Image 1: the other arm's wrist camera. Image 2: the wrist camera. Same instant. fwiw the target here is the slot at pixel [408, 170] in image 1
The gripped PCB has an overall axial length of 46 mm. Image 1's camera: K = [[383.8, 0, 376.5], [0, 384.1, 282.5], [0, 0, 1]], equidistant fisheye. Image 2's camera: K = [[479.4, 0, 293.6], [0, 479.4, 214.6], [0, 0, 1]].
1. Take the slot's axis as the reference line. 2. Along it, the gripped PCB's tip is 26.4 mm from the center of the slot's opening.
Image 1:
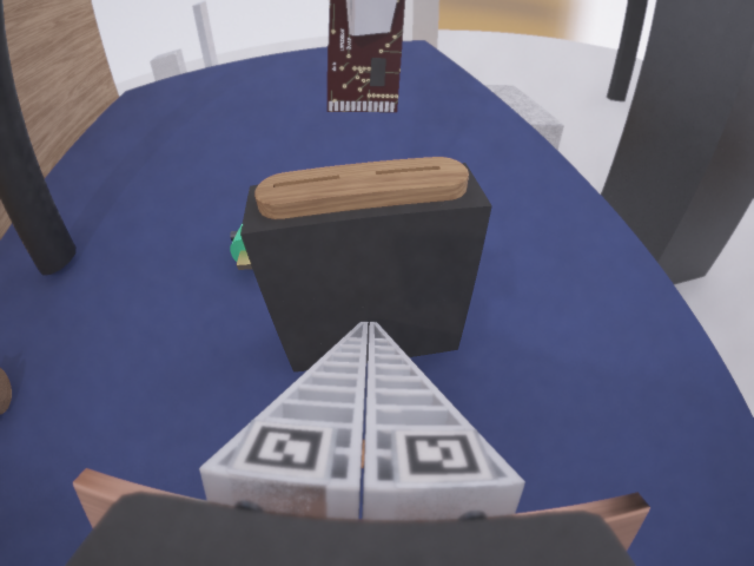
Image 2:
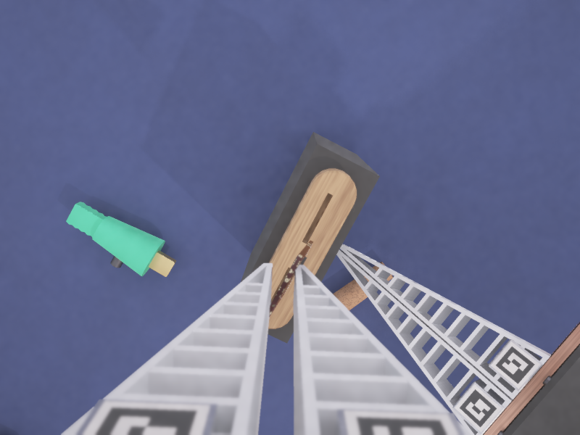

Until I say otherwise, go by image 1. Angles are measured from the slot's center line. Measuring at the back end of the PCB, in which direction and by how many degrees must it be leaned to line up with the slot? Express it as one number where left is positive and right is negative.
+5°
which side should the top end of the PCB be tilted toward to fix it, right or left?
left
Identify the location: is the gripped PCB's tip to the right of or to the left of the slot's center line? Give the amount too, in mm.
left, 17.2 mm
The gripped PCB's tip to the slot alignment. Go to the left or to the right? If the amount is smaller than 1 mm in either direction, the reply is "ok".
right
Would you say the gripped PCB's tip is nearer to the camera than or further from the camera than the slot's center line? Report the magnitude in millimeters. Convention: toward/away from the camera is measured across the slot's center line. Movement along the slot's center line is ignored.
nearer, 1.3 mm
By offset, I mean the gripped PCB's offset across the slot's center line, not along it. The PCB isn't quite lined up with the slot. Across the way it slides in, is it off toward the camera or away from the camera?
toward
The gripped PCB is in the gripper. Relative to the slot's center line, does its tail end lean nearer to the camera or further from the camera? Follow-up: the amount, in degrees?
further, 10 degrees
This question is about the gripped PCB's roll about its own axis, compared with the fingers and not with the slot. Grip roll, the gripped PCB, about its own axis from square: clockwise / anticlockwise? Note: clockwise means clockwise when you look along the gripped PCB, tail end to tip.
clockwise
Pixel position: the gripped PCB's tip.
(362, 111)
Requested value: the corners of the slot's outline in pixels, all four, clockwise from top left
(375, 171), (439, 166), (441, 169), (376, 174)
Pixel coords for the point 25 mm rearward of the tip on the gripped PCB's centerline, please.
(365, 44)
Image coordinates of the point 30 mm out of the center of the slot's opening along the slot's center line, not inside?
(409, 100)
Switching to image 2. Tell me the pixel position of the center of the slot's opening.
(317, 218)
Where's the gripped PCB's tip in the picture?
(297, 266)
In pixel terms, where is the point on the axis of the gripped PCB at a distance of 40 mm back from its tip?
(284, 285)
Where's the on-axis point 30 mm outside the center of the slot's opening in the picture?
(319, 235)
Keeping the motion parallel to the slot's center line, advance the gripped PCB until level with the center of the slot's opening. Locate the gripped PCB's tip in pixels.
(298, 248)
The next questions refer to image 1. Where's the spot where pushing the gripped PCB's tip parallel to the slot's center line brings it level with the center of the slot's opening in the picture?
(365, 172)
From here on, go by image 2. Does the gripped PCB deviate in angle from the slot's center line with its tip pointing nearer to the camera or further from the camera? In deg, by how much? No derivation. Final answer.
further, 10 degrees
